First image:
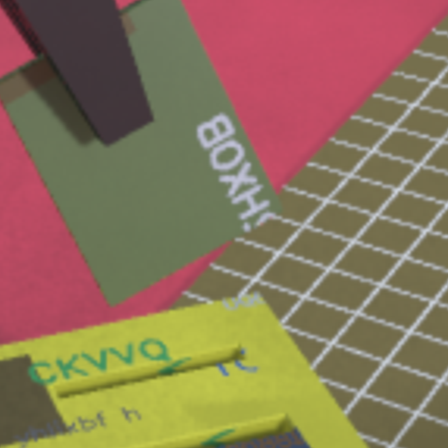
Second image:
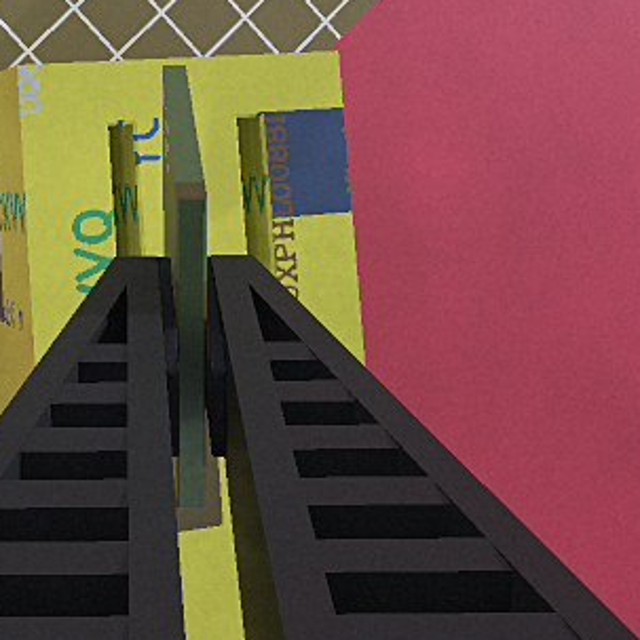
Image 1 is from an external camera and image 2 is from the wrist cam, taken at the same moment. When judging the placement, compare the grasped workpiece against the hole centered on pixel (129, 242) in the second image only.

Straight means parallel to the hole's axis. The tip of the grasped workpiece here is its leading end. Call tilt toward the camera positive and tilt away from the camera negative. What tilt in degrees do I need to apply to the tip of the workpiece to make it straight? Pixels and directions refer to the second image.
+16.0°

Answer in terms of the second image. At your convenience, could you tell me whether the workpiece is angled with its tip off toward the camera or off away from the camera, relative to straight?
Away

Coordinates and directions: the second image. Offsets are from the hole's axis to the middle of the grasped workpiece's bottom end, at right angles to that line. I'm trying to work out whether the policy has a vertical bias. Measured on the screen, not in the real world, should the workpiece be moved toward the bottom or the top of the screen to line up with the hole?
Bottom

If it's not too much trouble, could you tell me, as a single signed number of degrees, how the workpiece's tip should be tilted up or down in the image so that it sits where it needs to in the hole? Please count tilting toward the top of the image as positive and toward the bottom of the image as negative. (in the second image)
-22.8°

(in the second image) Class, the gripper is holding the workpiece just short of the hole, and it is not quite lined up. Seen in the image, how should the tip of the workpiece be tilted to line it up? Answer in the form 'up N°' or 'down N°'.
down 22.8°

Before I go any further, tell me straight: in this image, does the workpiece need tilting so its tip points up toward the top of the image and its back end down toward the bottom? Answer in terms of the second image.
No

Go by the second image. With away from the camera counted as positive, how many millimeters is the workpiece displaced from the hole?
-1.2 mm
